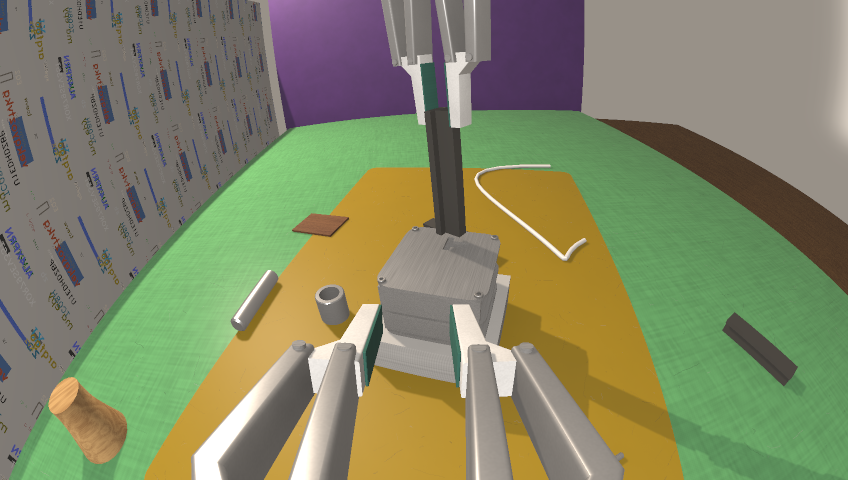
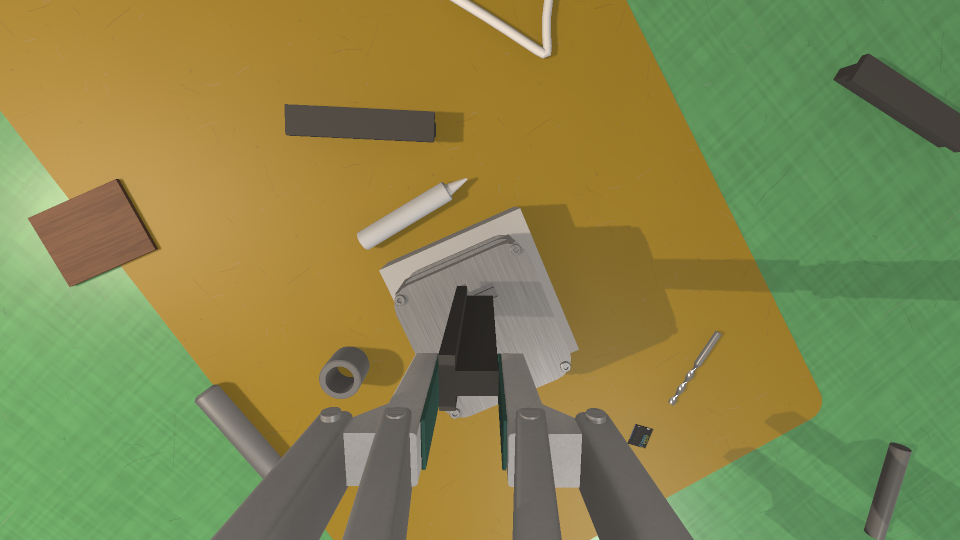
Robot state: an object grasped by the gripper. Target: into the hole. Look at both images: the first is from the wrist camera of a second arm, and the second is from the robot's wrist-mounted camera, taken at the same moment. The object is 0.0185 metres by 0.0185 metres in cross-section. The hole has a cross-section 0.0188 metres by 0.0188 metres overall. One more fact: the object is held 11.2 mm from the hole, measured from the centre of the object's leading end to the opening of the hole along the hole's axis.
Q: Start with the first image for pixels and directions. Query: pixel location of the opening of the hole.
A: [456, 244]
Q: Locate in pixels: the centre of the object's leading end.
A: [453, 231]
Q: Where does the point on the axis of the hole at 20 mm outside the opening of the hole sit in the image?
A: [456, 222]
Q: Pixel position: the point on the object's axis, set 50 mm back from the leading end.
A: [448, 170]
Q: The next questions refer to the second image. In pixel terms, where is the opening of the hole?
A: [479, 296]
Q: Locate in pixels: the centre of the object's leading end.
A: [474, 303]
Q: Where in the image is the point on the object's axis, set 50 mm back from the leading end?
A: [472, 335]
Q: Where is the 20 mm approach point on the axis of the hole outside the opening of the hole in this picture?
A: [480, 305]
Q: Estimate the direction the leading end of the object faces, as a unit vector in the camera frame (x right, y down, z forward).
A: [0.01, -0.19, 0.98]
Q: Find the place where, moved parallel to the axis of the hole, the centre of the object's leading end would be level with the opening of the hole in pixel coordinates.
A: [474, 298]
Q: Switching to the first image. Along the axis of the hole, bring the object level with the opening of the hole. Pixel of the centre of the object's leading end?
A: [453, 244]
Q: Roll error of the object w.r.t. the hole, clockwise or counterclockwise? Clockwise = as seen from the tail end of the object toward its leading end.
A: clockwise
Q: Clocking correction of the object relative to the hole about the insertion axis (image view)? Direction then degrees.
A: CCW 24 deg
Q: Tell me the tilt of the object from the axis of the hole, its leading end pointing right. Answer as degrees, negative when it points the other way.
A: 2
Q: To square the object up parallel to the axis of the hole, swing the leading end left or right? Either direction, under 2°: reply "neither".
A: left
